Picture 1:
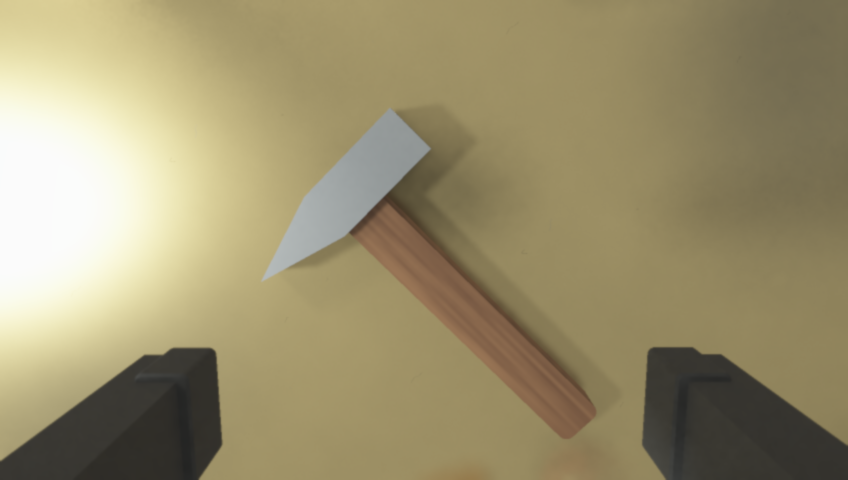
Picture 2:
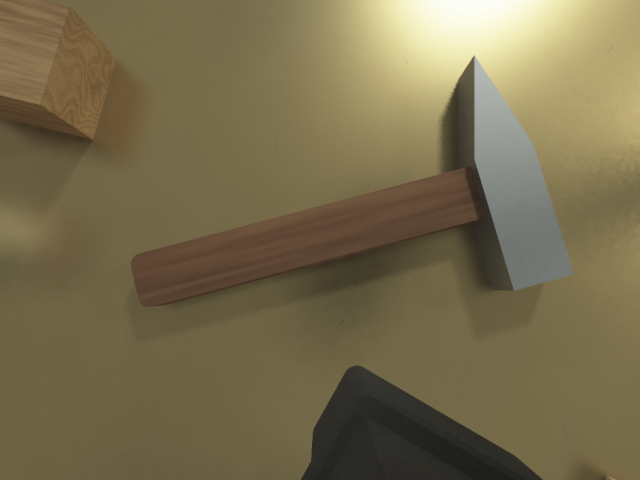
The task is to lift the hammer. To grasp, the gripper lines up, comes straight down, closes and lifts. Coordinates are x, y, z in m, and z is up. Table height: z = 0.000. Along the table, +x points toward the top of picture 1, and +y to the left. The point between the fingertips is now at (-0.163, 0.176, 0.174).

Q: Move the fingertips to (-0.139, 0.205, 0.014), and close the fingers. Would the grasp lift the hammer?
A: Yes
